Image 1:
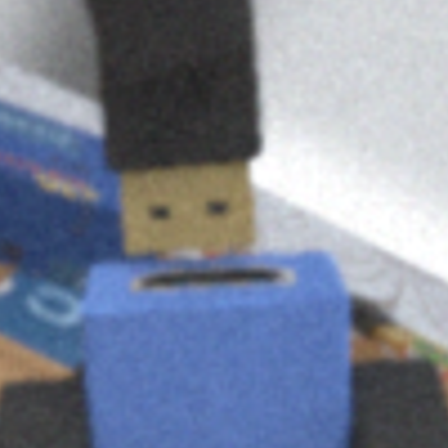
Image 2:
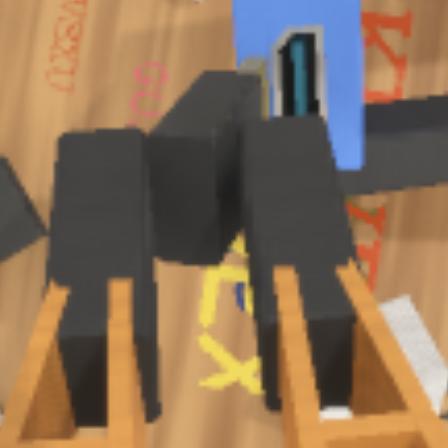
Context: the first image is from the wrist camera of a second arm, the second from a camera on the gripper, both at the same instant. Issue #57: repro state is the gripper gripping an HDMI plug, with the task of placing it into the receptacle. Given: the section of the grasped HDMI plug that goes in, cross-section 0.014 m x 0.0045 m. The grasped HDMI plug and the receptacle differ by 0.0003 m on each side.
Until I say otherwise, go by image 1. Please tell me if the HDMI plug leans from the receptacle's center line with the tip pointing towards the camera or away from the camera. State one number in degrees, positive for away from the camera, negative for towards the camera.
-11
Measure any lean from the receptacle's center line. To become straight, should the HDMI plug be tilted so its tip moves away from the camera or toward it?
It should be tilted so its tip moves away from the camera.
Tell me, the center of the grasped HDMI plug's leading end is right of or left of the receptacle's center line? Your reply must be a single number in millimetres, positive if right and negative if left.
-1.9
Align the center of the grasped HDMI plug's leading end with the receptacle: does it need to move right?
Yes
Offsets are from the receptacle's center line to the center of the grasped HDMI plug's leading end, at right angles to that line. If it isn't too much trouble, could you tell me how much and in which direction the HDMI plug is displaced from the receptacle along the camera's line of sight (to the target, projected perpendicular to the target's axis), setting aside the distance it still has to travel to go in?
6.2 mm away from the camera
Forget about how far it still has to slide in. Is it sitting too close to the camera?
No
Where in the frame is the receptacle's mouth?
(212, 277)
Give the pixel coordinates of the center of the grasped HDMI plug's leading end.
(192, 249)
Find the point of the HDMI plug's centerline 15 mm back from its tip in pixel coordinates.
(181, 110)
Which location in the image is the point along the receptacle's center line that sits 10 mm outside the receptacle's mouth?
(207, 183)
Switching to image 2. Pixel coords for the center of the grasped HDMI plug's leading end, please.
(254, 102)
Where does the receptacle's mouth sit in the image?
(299, 84)
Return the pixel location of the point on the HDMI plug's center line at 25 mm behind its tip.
(195, 184)
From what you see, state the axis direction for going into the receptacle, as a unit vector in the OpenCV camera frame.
[0.09, -0.40, 0.91]
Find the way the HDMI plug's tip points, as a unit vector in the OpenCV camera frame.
[0.27, -0.42, 0.87]
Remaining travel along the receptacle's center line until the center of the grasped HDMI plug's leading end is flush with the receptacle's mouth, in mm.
1.5 mm
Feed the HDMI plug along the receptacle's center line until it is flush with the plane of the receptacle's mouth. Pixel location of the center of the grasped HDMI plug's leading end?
(255, 98)
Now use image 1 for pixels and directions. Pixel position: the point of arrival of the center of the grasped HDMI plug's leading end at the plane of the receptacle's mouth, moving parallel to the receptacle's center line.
(193, 262)
